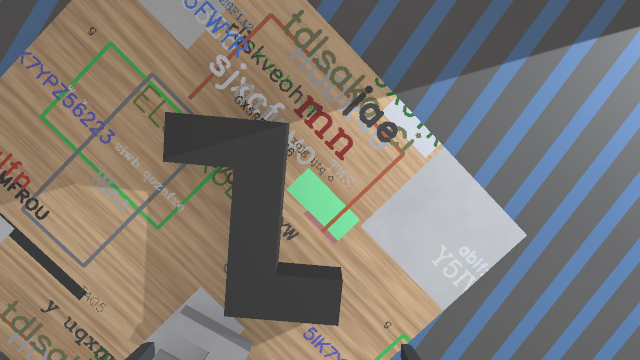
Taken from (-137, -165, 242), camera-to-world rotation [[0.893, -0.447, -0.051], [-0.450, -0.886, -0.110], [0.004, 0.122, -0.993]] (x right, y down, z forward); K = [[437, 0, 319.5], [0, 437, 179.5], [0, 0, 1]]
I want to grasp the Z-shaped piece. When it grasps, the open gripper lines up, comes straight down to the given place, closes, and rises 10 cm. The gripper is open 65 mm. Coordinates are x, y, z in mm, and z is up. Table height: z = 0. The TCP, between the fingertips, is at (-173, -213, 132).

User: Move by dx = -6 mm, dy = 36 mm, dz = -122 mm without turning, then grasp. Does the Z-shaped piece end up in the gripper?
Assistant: Yes.

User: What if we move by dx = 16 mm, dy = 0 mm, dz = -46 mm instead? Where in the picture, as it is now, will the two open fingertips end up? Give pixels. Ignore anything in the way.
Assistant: (239, 267) and (416, 268)

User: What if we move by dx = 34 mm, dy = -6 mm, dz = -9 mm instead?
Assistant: (282, 298) and (512, 300)

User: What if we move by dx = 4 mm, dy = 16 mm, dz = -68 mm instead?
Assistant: (205, 228) and (363, 230)
